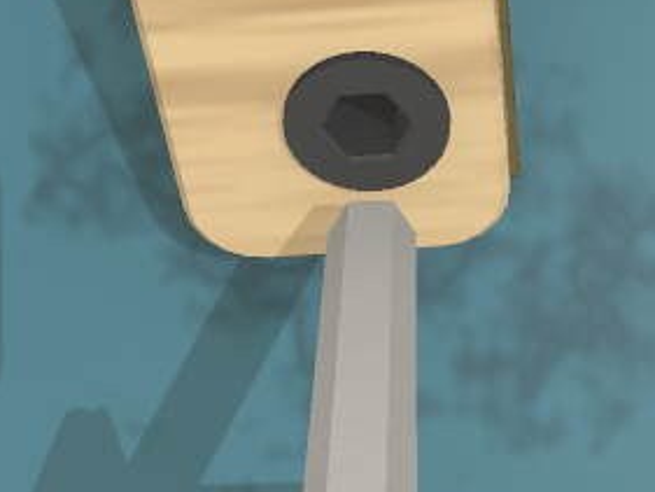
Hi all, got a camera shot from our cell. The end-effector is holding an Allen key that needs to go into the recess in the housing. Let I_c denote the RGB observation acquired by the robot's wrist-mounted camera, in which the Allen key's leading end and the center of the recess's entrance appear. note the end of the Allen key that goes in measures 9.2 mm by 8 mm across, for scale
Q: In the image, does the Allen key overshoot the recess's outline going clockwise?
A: Yes.
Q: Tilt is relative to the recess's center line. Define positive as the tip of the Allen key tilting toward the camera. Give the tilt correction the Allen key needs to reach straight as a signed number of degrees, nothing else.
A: 10
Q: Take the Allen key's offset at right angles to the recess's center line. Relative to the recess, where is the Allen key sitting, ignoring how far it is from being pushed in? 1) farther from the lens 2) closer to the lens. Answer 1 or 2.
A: 1
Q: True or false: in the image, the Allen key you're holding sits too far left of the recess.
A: False
